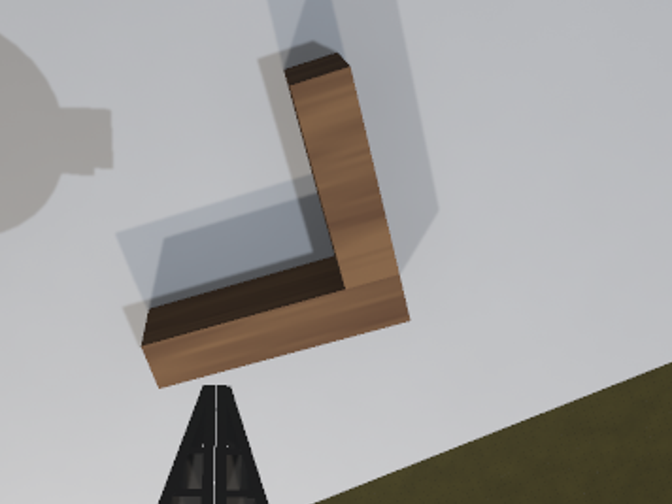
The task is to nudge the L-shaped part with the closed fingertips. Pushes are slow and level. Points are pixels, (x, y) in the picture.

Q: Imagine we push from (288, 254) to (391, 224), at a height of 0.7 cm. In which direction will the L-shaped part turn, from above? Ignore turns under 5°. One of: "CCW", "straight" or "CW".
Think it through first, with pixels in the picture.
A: In the picture, it goes mostly right.
The center of mass is at (300, 255). Projected to the push's height, it's at (298, 247).
The push's line passes through the center of mass.
Pushing right, through the center of mass, slides it with almost no turn.
Answer: straight
